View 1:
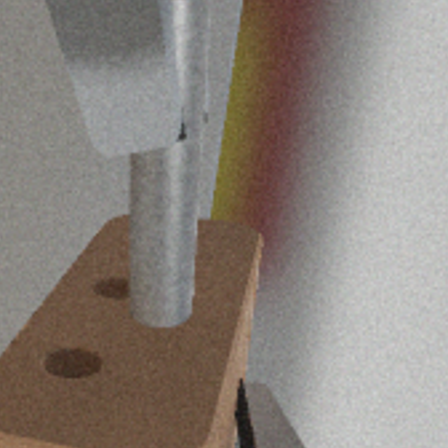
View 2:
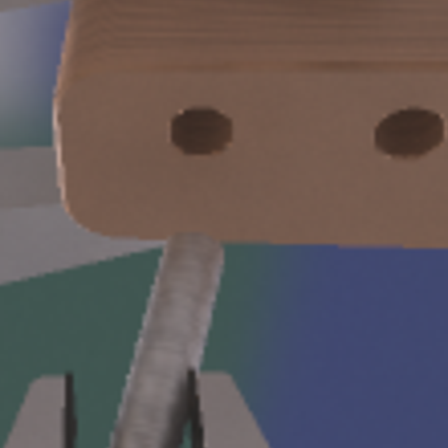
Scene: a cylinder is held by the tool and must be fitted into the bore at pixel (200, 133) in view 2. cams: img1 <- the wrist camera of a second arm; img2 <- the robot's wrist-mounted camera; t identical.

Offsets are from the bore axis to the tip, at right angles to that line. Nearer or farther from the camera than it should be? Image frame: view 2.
farther

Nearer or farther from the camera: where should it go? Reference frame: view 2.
nearer

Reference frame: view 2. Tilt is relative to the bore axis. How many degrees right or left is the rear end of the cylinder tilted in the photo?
8° left.
